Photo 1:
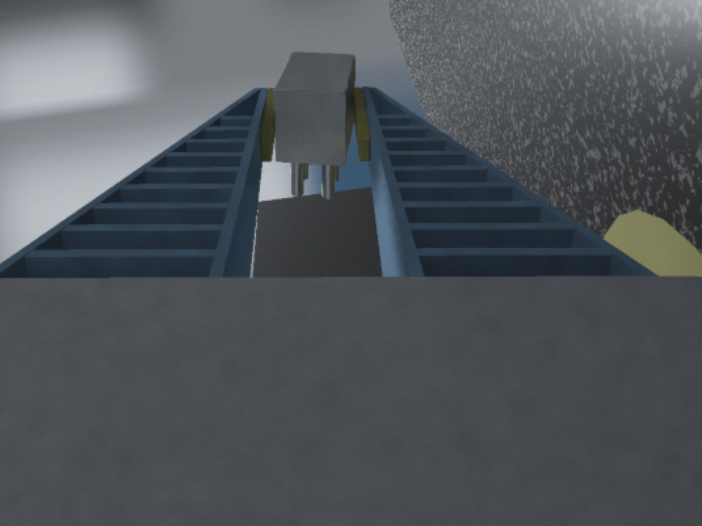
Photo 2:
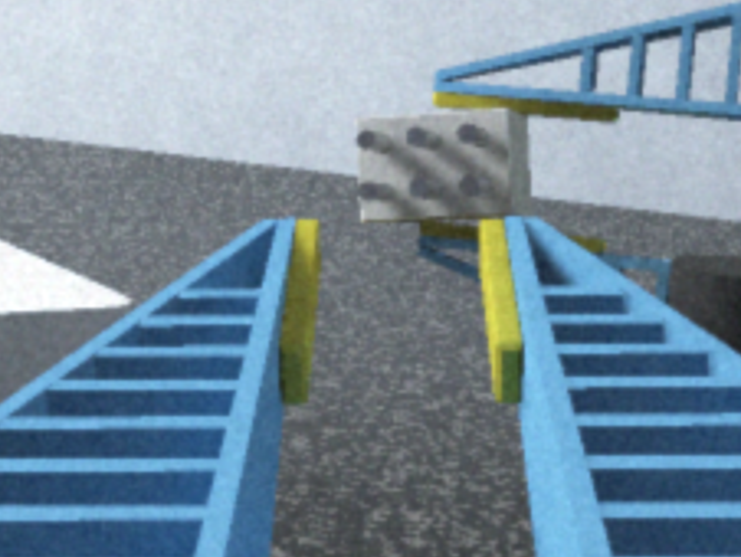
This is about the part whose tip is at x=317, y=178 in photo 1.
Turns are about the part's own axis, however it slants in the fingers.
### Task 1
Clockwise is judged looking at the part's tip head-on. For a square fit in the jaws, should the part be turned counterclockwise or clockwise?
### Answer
clockwise

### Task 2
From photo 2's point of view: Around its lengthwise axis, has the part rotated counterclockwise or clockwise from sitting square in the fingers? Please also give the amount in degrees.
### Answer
8° counterclockwise
